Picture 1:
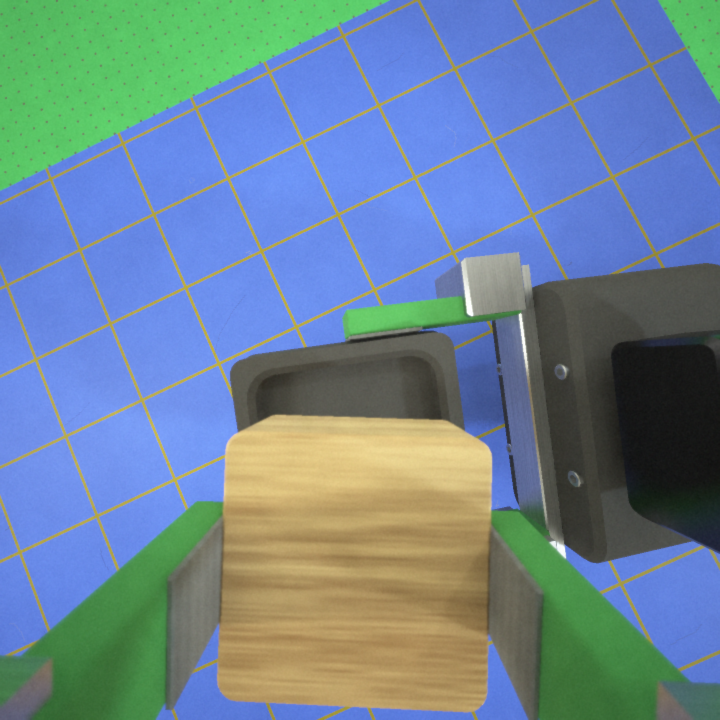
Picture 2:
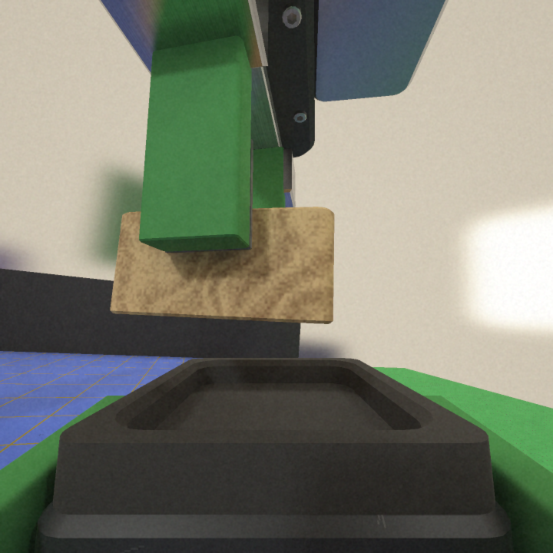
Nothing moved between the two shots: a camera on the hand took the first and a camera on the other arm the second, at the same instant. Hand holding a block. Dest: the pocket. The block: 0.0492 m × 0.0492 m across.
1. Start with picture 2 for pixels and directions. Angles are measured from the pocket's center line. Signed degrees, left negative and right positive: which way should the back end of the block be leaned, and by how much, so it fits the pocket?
-2°

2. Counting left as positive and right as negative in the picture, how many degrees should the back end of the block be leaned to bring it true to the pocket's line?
2°

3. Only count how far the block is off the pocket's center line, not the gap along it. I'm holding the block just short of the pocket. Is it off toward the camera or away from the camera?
It's off away from the camera.

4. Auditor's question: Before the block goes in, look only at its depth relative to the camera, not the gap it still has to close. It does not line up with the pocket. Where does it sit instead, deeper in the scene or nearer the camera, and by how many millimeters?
Deeper in the scene, 1 mm

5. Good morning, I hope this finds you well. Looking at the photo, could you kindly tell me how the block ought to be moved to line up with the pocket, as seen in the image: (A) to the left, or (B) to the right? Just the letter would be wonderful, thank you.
B

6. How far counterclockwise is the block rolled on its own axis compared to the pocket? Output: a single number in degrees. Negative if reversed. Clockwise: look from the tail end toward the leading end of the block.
-9

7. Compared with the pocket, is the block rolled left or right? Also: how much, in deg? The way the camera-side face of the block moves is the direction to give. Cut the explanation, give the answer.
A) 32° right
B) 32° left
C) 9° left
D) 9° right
C

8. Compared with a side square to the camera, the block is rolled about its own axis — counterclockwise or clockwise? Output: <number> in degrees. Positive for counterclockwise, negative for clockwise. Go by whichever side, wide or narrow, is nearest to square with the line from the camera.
-16
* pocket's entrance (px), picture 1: [354, 457]
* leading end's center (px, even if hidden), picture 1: [356, 515]
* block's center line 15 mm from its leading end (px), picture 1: [355, 547]
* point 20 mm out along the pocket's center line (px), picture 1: [352, 482]
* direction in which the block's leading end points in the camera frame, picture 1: [0.02, 0.02, 1.00]
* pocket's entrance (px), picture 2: [274, 380]
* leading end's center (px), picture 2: [243, 316]
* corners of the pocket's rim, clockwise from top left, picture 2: [109, 424], [202, 360], [345, 360], [439, 424]
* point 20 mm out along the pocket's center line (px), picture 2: [274, 309]
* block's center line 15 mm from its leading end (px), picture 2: [246, 267]
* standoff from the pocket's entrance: 18 mm
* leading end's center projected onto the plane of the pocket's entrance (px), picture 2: [242, 379]
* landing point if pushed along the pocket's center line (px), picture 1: [357, 486]

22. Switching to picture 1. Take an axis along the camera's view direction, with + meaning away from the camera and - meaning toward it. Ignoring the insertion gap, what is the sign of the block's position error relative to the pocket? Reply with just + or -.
+

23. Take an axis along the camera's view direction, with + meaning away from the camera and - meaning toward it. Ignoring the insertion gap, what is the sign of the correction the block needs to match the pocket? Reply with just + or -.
-

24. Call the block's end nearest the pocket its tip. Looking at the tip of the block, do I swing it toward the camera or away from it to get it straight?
Toward
